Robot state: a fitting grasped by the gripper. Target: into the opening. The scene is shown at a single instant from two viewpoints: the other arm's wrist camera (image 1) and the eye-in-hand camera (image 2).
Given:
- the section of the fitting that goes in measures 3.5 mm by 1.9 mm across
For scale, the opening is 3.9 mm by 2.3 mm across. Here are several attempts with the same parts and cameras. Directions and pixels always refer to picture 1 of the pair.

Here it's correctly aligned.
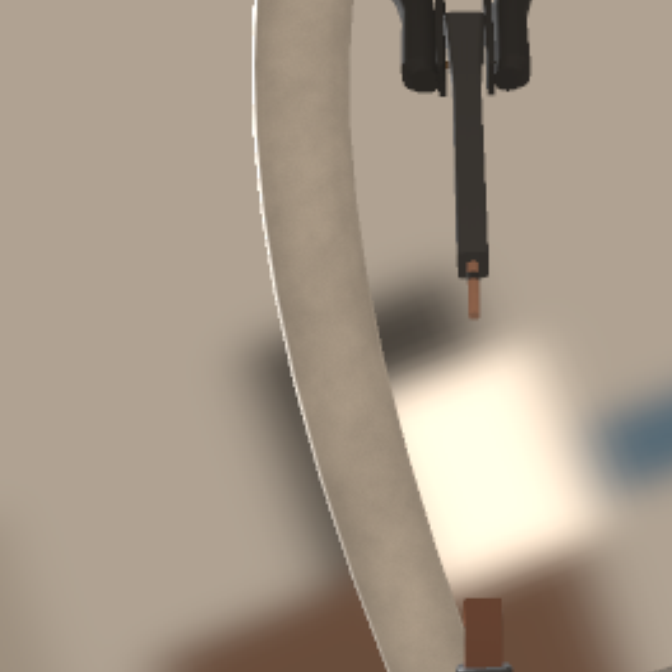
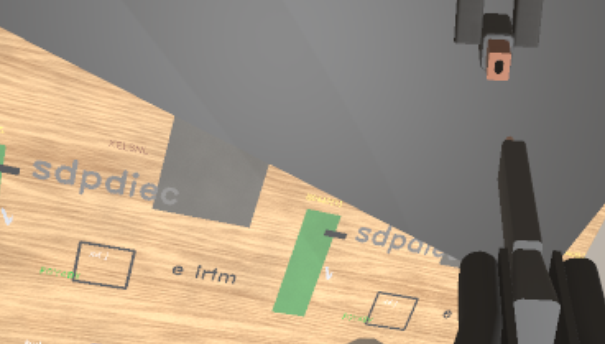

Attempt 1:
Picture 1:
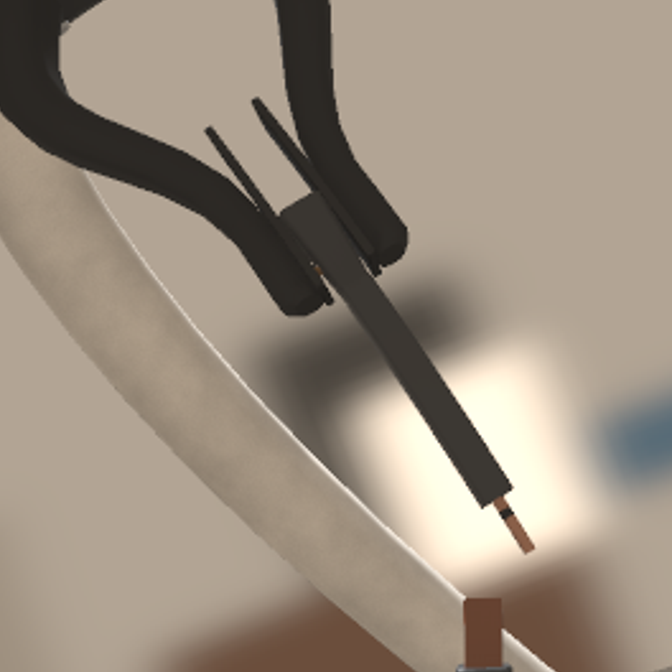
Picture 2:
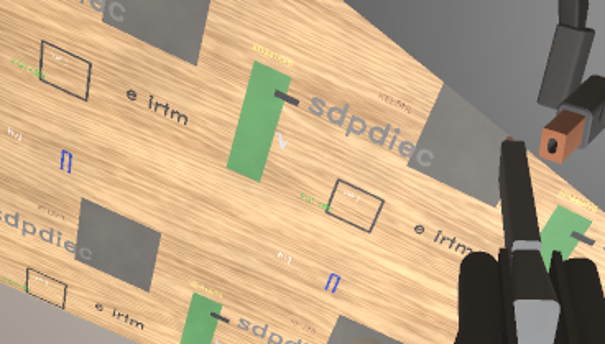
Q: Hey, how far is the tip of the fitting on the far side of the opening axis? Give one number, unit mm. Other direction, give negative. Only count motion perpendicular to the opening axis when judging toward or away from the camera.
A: -1.4
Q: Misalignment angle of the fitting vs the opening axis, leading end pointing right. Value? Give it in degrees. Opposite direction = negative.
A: 30.4

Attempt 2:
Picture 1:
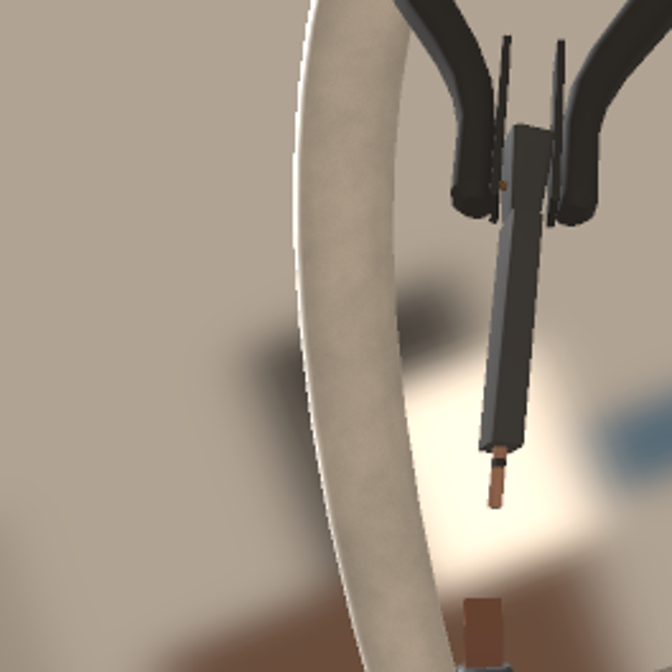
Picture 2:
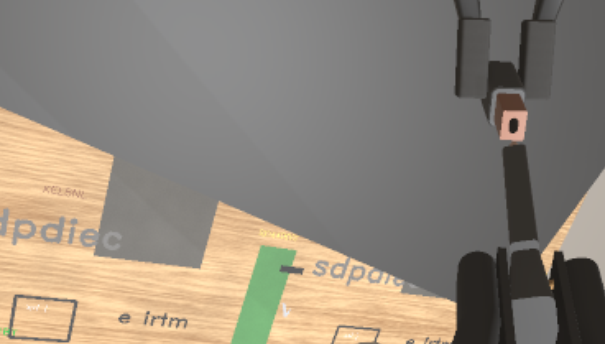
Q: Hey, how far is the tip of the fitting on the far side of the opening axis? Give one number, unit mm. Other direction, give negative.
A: -0.8
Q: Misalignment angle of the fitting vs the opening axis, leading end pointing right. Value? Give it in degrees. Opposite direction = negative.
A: -6.8

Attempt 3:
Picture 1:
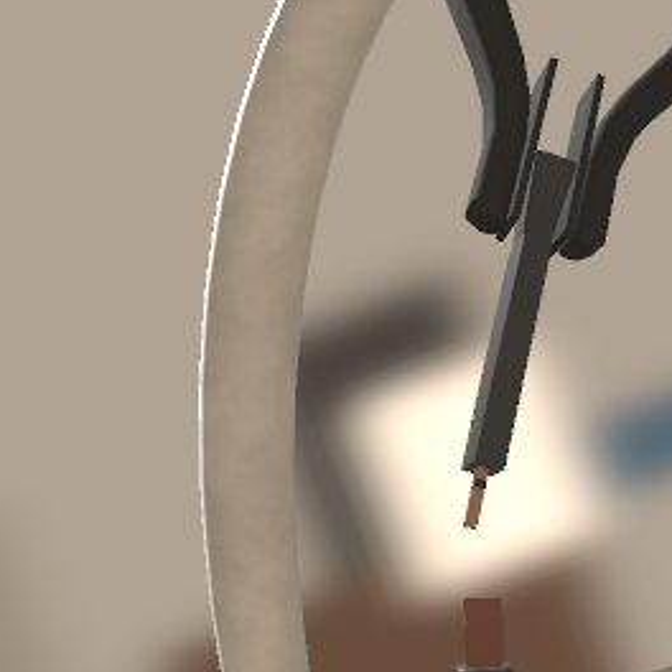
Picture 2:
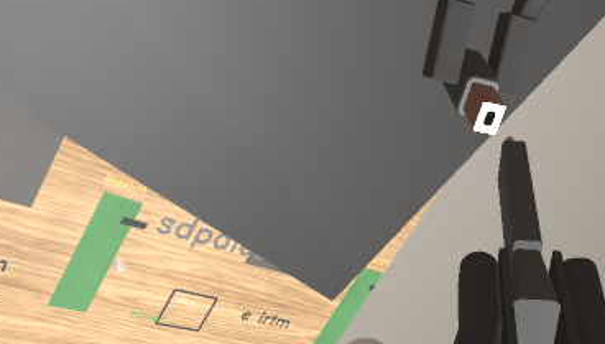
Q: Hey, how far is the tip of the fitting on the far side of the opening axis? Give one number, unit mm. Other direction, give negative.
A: 0.1
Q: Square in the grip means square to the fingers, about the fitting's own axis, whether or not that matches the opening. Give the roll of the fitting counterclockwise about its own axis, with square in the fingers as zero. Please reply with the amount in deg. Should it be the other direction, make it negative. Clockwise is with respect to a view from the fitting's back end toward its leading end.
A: 0.0
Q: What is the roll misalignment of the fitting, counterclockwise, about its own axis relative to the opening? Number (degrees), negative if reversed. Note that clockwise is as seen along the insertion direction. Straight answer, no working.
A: 14.4
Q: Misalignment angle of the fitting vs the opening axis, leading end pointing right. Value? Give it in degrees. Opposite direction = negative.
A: -13.1
